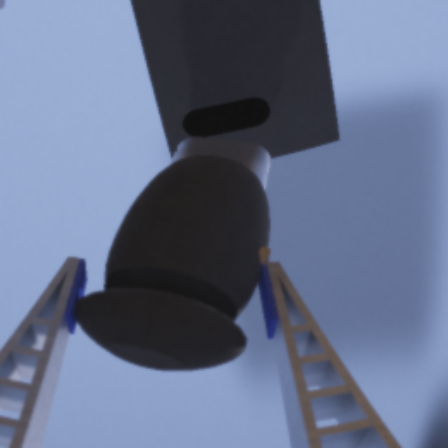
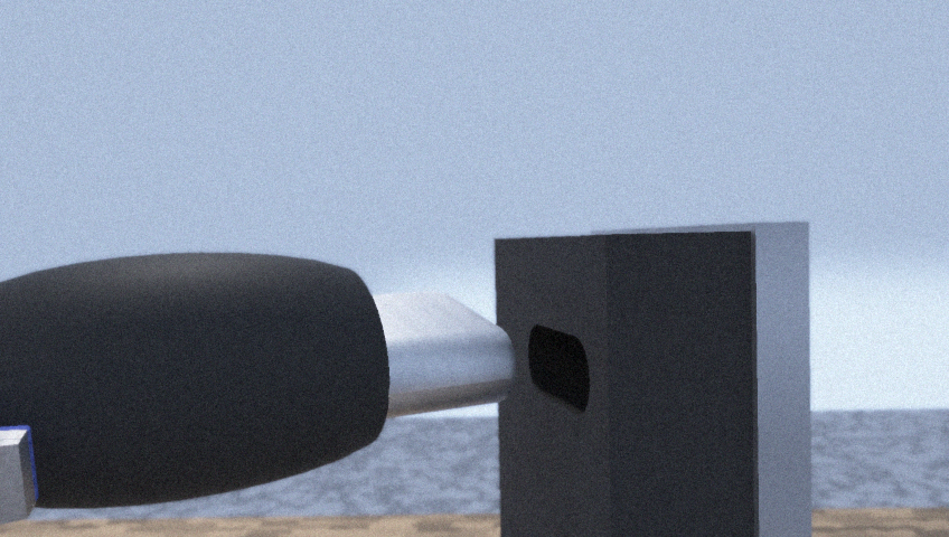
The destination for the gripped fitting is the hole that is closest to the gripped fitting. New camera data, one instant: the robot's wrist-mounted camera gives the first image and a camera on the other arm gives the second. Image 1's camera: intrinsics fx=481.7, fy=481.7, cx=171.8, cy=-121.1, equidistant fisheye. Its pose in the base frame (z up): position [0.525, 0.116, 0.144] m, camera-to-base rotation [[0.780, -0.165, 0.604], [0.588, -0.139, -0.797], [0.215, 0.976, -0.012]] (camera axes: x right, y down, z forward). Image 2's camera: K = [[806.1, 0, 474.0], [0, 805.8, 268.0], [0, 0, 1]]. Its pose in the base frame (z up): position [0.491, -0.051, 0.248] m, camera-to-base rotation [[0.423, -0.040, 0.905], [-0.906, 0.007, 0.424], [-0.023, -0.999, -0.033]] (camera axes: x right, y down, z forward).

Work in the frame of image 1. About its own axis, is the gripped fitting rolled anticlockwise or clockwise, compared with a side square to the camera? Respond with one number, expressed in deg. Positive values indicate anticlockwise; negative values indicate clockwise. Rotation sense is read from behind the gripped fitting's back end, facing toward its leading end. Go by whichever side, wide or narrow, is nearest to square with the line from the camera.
11

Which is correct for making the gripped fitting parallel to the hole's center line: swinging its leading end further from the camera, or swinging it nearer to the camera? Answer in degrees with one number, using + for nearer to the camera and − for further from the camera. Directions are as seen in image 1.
0

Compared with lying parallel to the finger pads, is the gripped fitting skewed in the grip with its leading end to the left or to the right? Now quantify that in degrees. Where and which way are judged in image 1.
14 degrees right

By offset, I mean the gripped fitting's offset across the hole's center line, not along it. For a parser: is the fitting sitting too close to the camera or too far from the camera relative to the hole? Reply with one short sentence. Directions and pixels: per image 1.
It is too far from the camera.

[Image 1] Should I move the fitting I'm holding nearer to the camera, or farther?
I should move it nearer.

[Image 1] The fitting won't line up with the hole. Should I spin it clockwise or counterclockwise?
Spin it 13° counterclockwise.

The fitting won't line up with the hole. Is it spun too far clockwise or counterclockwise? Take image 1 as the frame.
It's spun 13° too far clockwise.

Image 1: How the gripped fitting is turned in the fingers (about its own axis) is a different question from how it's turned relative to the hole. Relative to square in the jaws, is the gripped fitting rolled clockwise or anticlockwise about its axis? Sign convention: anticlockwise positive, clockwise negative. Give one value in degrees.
0

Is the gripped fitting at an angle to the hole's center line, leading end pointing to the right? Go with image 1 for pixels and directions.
yes

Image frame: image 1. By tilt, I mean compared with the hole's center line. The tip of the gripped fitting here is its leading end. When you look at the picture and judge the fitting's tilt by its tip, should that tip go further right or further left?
The tip should go further left.
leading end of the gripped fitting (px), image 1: (224,153)
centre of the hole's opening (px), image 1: (226,118)
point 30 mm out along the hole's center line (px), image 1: (234,163)
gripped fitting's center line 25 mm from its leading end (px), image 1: (208,199)
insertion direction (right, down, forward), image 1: [0.02, 0.01, 1.00]
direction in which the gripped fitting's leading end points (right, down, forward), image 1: [0.27, -0.04, 0.96]
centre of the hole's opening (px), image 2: (555,366)
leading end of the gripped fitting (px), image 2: (470,342)
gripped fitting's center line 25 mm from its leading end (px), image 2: (316,358)
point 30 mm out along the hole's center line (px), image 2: (375,377)
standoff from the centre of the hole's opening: 15 mm
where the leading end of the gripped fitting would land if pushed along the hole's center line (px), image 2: (560,337)
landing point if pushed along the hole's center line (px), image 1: (221,131)
